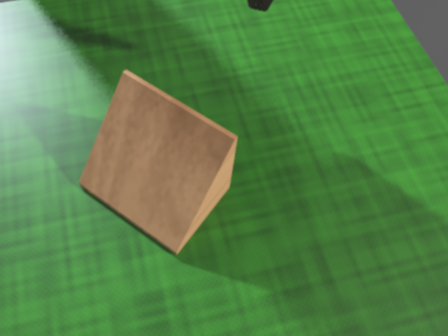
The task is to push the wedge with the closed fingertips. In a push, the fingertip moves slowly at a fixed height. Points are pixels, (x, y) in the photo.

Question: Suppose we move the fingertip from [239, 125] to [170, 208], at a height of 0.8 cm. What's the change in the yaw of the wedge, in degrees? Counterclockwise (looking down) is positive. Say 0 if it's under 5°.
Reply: -52
